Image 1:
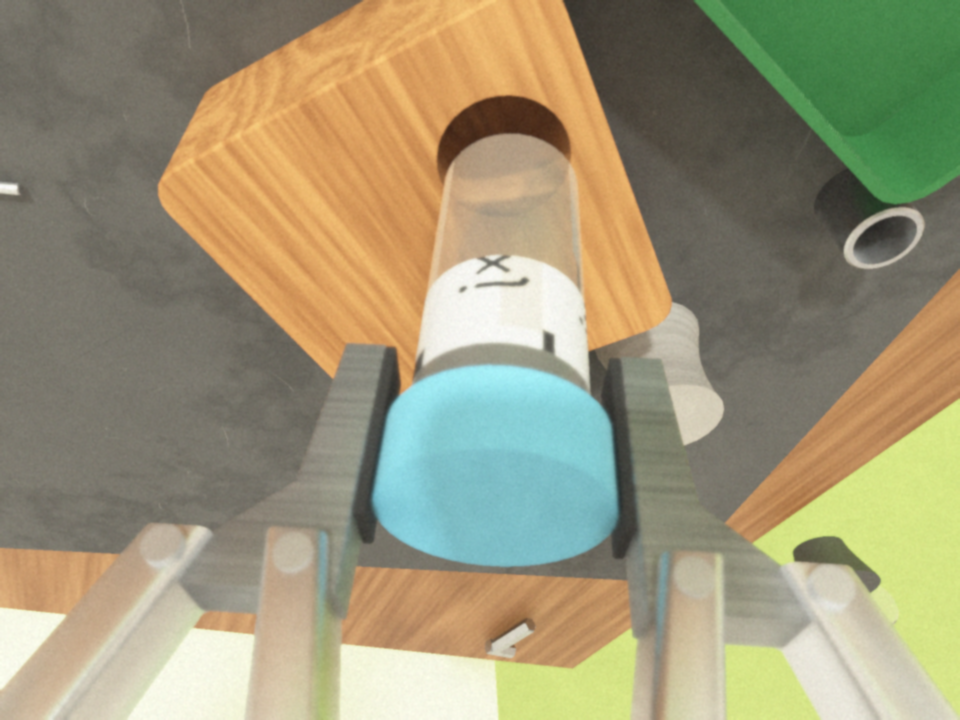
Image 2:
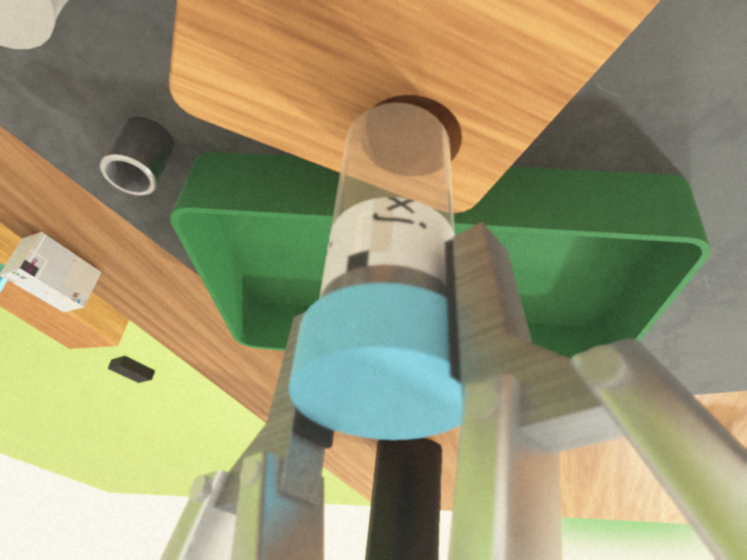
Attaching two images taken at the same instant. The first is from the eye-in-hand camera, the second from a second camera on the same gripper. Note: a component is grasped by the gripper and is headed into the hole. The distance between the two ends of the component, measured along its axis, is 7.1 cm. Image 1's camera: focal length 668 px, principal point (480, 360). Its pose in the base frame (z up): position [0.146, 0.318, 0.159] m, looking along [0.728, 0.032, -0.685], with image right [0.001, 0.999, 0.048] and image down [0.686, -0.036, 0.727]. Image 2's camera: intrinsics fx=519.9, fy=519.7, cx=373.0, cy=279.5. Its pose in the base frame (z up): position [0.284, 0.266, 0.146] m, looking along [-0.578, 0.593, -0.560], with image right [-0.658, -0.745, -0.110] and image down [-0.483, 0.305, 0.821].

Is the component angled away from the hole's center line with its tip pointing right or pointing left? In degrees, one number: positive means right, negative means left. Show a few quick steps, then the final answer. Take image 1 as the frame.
Tip at (510, 191)
50 mm back along its center line: (500, 389)
If it were straight, that would be at (537, 378)
The difference has a component of 38.4 px left
At about 6.71 px/mm, that's 38.4 / 6.71 = 5.7 mm
Its rear end leans asin(5.7 / 50) = 7° that way, so its tip points right
Answer: +7
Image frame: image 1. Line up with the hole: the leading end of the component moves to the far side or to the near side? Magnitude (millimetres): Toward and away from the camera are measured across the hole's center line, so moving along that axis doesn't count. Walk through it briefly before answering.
Image 1: tip at (510, 191), hole at (503, 160)
Image 2: tip at (397, 147), hole at (410, 138)
Let g be the gap along the axis, d the offset away from image 1's camera, and s the offset to the right in image 1
s ≈ 0.5 mm
In image 1 it looks 6.0 mm out along the axis: 0.51 g + 0.86 d = 6.0
In image 2 it looks 2.5 mm out along the axis: 0.65 g - 0.47 d + 0.6 s = 2.5
Solving: g = 5.9 mm, d = 3.5 mm
Answer: Near side, 3.5 mm
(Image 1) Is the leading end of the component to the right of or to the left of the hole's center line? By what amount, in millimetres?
Right, 0.5 mm
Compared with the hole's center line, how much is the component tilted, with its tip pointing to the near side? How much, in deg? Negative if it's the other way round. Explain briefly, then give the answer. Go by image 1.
If it were straight, the component would be seen about 33° from end-on
It's seen about 35° from end-on
Its rear end leans 35 - 33 = 2° to the far side, so its tip points to the near side
Answer: +2
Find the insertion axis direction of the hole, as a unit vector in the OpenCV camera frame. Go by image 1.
[-0.05, -0.73, 0.68]
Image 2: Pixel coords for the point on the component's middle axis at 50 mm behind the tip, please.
(389, 301)
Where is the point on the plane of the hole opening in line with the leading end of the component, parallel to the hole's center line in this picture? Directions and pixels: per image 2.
(399, 132)
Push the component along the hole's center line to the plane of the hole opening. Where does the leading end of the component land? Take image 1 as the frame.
(508, 175)
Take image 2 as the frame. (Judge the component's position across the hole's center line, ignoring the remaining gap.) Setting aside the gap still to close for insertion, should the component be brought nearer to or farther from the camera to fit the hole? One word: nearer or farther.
farther
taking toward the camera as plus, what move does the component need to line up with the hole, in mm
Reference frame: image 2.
-1.7 mm
